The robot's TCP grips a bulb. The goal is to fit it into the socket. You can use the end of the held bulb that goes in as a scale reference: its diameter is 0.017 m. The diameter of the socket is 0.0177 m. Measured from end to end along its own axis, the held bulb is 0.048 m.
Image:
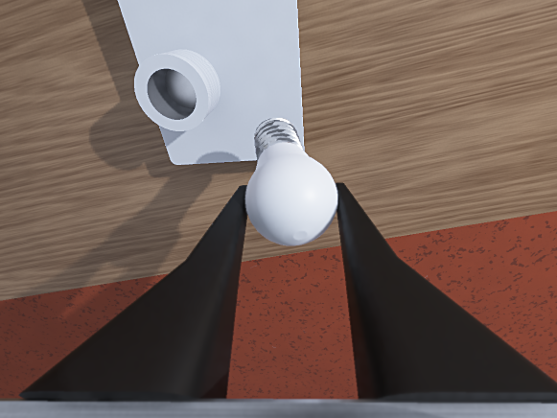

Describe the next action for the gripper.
Swing the bulb's tail end 11.1° left and 13.4° up in the image, pivoting on its leading end. Shift the bulb 37.6 mm left and 14.2 mm up in the image. Then slide it straight in.
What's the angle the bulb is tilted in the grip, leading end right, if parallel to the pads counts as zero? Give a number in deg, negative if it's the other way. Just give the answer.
-10.6
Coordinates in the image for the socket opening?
(171, 95)
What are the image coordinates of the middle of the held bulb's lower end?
(275, 136)
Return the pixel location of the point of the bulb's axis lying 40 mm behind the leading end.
(294, 212)
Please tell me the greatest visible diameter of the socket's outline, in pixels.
56 px
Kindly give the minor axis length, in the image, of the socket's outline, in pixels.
44 px
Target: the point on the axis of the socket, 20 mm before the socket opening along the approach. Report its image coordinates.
(147, 109)
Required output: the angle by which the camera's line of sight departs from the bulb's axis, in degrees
33.2°
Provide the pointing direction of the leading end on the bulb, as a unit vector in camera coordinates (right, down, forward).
[-0.17, -0.72, 0.67]
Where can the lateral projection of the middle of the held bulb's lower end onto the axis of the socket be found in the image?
(169, 96)
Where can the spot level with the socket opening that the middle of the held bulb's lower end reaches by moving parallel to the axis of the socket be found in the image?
(275, 134)
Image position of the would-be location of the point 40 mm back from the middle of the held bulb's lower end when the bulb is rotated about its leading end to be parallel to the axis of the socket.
(265, 187)
